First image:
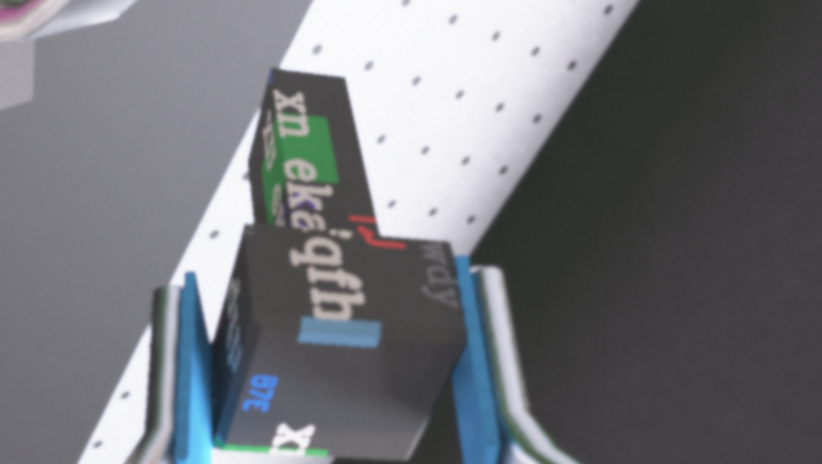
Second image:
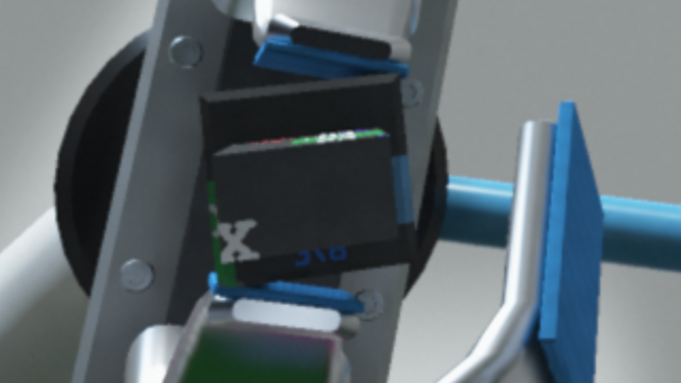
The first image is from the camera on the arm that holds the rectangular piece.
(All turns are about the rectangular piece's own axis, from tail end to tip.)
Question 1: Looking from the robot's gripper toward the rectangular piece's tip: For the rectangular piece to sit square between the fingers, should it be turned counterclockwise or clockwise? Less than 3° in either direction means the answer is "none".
counterclockwise

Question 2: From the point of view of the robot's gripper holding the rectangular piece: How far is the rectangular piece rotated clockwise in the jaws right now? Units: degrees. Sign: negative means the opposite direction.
+16

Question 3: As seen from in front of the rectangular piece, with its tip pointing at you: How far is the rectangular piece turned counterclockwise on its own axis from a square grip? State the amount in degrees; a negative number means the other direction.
+16
